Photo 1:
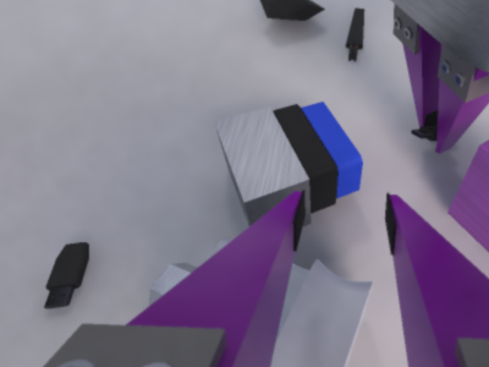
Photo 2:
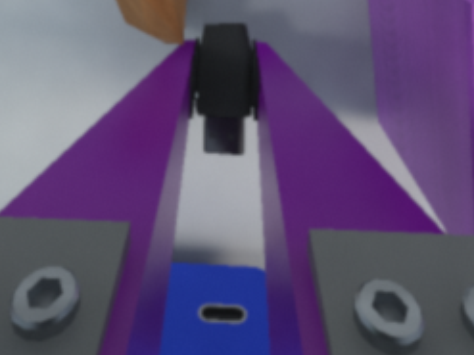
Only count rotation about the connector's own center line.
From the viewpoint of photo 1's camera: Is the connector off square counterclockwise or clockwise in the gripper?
Counterclockwise

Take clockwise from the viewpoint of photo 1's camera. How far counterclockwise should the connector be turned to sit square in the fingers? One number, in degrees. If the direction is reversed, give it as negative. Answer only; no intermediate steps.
-19.8

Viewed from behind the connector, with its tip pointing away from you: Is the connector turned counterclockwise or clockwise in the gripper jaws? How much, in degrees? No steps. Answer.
19.8° clockwise

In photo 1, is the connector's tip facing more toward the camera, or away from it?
Toward
